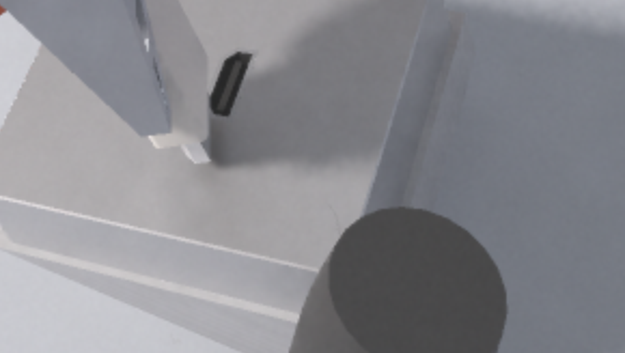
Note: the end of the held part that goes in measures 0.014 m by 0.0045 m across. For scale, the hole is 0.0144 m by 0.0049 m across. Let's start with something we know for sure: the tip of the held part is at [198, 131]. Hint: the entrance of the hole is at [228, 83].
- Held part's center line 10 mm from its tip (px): [180, 97]
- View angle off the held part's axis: 39.7 deg
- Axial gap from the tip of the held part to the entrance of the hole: 3 mm
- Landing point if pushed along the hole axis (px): [203, 142]
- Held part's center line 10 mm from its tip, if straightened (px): [183, 97]
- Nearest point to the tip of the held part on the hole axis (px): [224, 72]
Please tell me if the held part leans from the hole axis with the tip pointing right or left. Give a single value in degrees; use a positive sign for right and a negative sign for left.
3.3
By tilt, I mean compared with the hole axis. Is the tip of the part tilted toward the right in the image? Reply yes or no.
yes
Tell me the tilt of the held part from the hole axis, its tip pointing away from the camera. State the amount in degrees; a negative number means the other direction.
-1.6
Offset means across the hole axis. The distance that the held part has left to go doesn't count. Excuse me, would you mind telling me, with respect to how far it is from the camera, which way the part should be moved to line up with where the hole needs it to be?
Farther from the camera
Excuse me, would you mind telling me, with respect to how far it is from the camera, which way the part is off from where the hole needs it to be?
Too near the camera
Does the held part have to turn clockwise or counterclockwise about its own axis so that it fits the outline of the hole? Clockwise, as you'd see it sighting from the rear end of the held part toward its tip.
Clockwise
